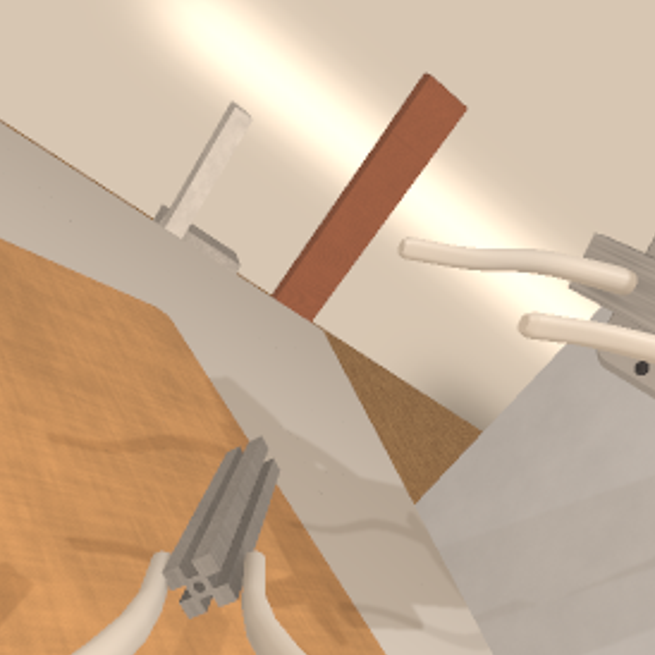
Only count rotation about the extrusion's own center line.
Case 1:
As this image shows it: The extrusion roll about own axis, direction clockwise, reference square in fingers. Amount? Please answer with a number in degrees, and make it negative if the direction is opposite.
-27.4
